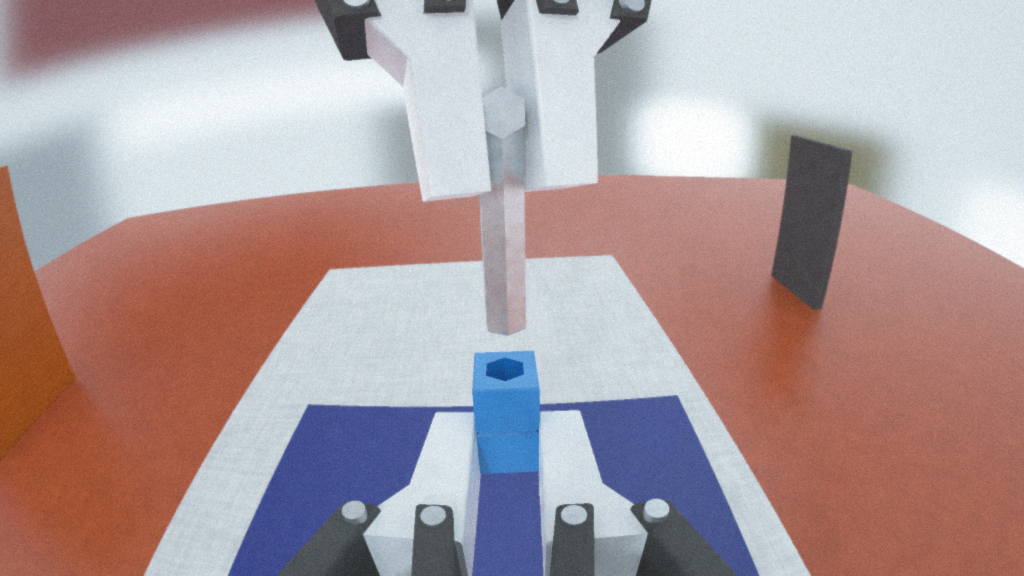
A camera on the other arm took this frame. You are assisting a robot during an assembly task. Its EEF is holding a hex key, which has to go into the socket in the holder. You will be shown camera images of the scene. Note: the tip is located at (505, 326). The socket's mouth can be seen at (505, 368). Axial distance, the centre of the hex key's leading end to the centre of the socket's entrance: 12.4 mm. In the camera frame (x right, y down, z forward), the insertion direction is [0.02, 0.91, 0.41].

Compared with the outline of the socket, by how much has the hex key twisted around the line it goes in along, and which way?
Anticlockwise, 5.4°.
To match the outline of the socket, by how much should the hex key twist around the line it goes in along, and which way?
Clockwise, 5.4°.
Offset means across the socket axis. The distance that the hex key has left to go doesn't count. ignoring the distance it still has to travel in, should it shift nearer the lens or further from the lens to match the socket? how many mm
further from the lens, 2.3 mm
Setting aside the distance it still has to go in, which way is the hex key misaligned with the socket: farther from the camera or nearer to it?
Nearer
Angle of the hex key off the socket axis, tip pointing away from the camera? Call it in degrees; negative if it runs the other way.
0.0
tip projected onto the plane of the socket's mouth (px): (507, 374)
